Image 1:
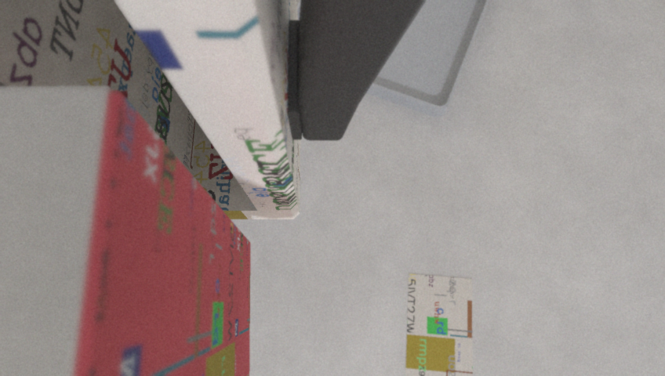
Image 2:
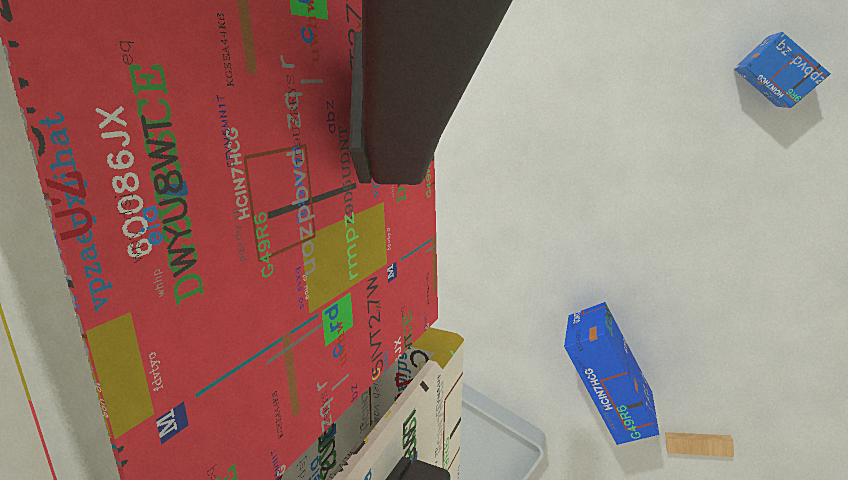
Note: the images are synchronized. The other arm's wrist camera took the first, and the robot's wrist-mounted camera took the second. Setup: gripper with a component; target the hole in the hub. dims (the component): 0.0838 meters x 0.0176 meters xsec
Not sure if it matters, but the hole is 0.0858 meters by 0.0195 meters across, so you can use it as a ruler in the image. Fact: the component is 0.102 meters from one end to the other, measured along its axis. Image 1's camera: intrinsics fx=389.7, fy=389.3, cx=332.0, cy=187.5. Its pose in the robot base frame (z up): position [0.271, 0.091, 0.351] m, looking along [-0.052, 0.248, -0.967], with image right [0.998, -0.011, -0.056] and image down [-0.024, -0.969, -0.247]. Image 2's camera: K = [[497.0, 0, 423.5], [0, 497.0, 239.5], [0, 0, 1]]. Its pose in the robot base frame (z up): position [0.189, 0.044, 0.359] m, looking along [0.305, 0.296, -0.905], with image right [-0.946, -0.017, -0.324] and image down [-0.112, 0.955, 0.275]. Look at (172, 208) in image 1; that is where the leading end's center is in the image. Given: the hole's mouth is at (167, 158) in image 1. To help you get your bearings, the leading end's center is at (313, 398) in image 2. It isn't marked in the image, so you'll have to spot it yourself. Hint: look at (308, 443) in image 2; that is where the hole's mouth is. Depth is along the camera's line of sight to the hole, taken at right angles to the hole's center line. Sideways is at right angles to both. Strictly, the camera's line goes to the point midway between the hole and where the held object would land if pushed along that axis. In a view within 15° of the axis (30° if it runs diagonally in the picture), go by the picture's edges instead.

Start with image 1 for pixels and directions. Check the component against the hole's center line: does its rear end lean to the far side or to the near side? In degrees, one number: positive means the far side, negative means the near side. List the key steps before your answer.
If it were straight, the component would be seen about 78° from end-on
It's seen about 77° from end-on
Its rear end leans 78 - 77 = 1° to the near side, so its leading end points to the far side
So: -1
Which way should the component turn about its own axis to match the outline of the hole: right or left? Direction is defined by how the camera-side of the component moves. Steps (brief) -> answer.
Across its leading end, its midline runs from (125, 209) to (219, 207)
Matched to the hole, that would run from (126, 210) to (218, 206)
So it's rolled about 2° right
So: left
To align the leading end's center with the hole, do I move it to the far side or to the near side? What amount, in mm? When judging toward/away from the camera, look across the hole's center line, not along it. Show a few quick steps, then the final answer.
Image 1: leading end at (172, 208), hole at (167, 158)
Image 2: leading end at (313, 398), hole at (308, 443)
Let g be the gap along the axis, d the offset away from image 1's camera, and s the offset to the right in image 1
s ≈ 1.8 mm
In image 1 it looks 8.9 mm out along the axis: 0.95 g + 0.32 d = 8.9
In image 2 it looks 1.7 mm across the axis (right is positive): 0.88 d - 0.48 s = 1.7
Solving: g = 8.4 mm, d = 2.9 mm
So: near side, 2.9 mm
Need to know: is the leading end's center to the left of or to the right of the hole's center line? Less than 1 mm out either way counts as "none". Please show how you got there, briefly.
Leading end at (172, 208), hole at (167, 158)
Gap along the axis ≈ 8.4 mm
Pushed straight in, it lands at (177, 164)
Its miss has a component of 10.6 px right
Scale that way ≈ 5.89 px/mm
Offset = 10.6 / 5.89 = 1.8 mm
So: right
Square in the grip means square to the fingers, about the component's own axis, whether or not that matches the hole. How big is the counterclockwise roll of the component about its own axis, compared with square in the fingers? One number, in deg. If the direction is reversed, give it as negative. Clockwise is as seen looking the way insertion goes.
-28
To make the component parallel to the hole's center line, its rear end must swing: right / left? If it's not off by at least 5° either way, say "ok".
ok
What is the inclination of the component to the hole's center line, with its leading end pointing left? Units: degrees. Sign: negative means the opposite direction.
2
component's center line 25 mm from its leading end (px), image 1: (163, 356)
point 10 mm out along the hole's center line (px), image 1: (161, 213)
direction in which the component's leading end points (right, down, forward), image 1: [-0.05, -0.96, 0.28]
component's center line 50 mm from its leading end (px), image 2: (285, 154)
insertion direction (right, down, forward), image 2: [-0.01, 0.95, 0.32]
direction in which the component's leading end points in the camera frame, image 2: [0.03, 0.95, 0.31]
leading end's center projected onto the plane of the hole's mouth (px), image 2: (315, 432)
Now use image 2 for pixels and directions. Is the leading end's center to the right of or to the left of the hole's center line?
right
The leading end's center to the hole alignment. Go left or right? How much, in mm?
left, 1.7 mm
